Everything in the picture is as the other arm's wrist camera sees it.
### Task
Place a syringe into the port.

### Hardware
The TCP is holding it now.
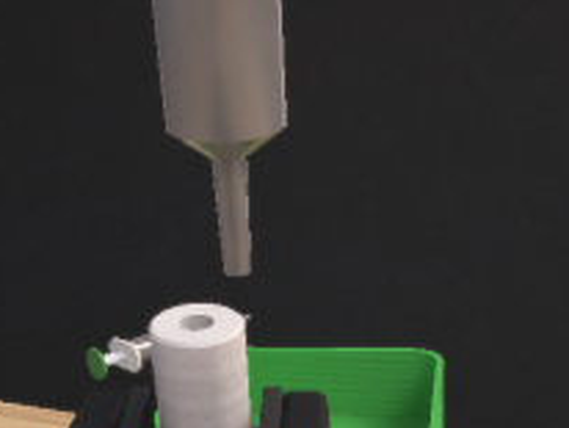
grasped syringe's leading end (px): (237, 271)
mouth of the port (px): (196, 322)
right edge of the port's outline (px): (214, 321)
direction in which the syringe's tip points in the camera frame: [0.02, 0.84, 0.53]
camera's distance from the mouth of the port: 11.2 cm
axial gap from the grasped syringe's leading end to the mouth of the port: 7.5 mm
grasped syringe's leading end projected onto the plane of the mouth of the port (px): (241, 333)
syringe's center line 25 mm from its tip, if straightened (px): (221, 23)
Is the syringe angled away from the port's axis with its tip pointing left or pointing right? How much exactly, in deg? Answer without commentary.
right, 1°
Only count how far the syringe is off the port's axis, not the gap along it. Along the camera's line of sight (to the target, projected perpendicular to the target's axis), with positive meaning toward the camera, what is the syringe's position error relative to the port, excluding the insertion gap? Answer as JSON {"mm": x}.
{"mm": 3.5}
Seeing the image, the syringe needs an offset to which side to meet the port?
The left
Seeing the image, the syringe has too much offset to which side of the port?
The right
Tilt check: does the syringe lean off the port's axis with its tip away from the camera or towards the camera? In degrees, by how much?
towards, 1°
